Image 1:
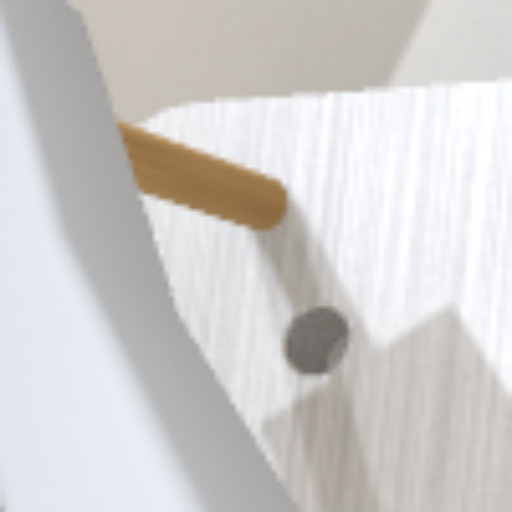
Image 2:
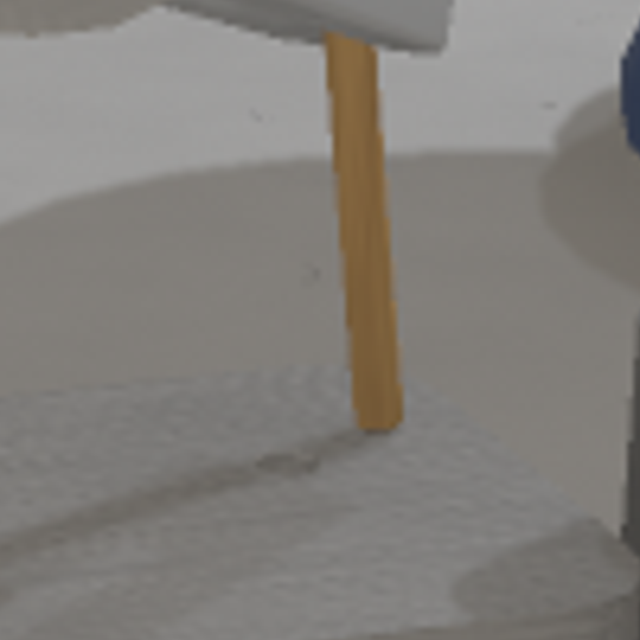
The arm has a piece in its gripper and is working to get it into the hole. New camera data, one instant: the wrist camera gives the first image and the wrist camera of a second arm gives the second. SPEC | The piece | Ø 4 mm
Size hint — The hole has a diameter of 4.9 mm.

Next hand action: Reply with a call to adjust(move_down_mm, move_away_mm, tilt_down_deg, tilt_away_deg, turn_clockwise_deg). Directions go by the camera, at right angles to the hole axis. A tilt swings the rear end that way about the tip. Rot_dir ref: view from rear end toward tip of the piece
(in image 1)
adjust(6.5, -9.2, -7, 1, 0)
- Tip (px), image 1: (266, 205)
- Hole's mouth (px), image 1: (315, 340)
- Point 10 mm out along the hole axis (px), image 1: (248, 303)
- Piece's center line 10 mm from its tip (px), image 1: (191, 178)
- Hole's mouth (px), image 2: (287, 463)
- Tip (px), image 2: (379, 424)
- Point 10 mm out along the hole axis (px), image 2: (292, 344)
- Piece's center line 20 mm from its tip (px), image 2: (361, 189)
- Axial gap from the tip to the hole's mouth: 0 mm
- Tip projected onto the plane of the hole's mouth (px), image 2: (379, 428)
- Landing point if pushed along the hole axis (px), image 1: (268, 206)
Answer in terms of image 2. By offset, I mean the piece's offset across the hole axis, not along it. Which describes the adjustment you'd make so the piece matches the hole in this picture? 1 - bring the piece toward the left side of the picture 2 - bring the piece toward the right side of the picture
1
